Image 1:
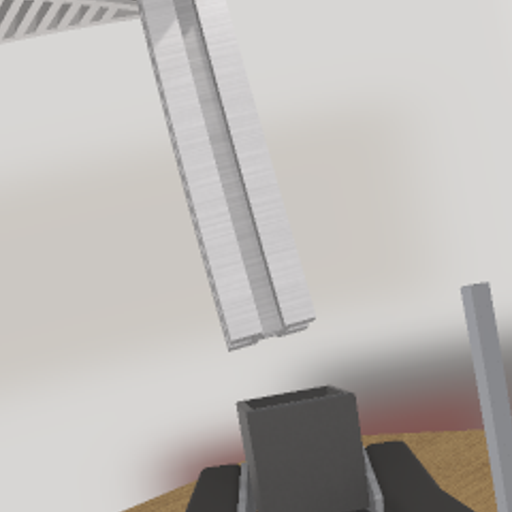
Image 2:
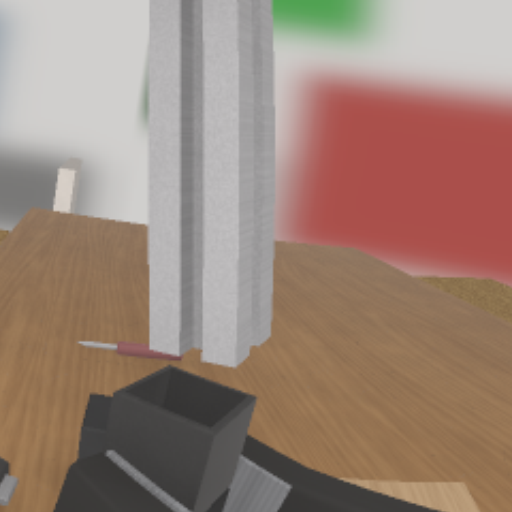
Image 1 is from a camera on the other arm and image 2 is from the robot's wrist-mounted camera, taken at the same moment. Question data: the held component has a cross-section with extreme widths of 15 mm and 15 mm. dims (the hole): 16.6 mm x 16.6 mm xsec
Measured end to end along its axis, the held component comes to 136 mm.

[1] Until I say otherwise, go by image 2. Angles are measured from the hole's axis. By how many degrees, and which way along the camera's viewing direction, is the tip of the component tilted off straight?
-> 3° away from the camera

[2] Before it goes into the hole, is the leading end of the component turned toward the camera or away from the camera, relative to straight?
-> away

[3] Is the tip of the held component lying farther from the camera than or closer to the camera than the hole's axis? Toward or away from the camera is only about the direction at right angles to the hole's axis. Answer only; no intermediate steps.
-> closer

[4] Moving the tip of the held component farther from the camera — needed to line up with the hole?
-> yes
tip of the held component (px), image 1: (270, 334)
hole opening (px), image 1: (291, 396)
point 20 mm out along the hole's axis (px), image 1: (275, 289)
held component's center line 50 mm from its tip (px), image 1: (201, 87)
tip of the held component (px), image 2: (212, 343)
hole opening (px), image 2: (189, 394)
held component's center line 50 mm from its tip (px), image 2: (213, 38)
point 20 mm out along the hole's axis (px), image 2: (212, 291)
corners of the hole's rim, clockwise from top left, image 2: (124, 391), (171, 367), (248, 395), (210, 427)
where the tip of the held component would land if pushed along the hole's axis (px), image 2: (197, 405)
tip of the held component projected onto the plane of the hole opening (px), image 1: (280, 400)
